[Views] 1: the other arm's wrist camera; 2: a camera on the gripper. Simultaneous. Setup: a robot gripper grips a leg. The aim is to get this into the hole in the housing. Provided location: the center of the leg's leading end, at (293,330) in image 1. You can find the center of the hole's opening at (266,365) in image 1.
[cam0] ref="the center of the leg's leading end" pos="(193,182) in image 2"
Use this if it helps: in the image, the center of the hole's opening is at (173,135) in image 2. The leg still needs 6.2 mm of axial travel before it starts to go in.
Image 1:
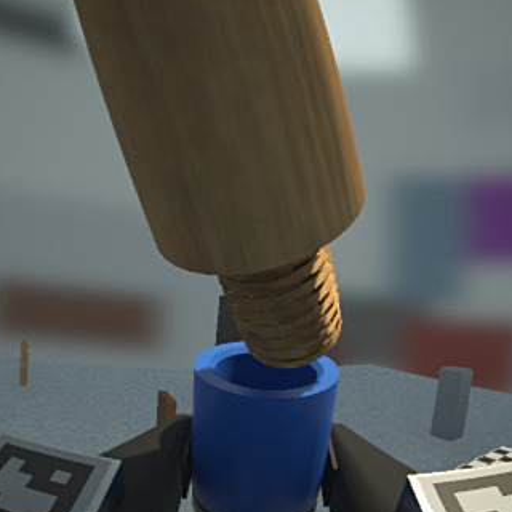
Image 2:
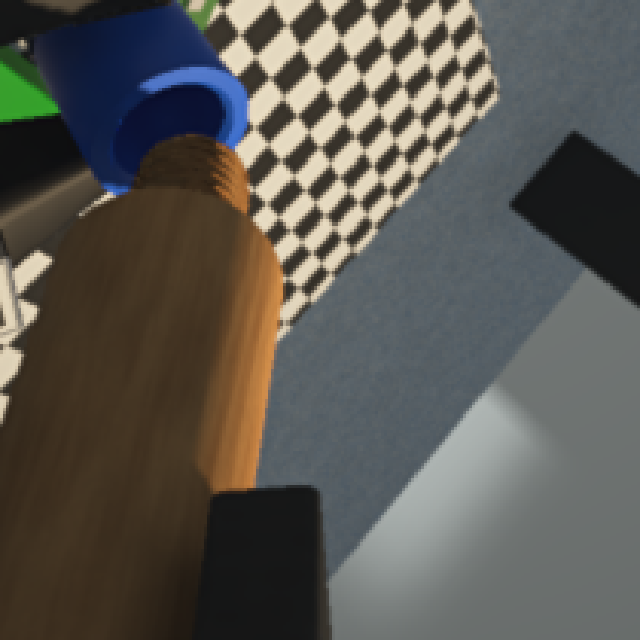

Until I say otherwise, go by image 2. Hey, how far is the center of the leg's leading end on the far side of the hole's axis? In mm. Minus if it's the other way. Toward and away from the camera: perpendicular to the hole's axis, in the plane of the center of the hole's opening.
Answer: 4
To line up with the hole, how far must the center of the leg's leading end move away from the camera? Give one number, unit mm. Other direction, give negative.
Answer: -4
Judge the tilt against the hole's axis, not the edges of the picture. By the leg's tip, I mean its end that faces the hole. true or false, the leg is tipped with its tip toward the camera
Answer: false
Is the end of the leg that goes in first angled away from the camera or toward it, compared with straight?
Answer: away
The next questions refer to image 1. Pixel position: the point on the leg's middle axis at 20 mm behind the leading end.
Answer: (264,227)
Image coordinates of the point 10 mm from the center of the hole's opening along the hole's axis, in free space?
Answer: (271,306)
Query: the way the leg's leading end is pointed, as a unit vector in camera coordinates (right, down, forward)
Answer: [0.27, 0.79, 0.55]
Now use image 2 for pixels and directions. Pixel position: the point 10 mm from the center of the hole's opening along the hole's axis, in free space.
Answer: (203,182)
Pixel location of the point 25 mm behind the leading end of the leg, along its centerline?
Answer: (166,294)
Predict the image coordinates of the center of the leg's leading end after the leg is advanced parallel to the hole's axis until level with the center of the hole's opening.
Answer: (175,154)
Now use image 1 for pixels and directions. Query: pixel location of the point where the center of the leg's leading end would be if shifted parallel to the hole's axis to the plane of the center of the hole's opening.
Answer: (289,366)
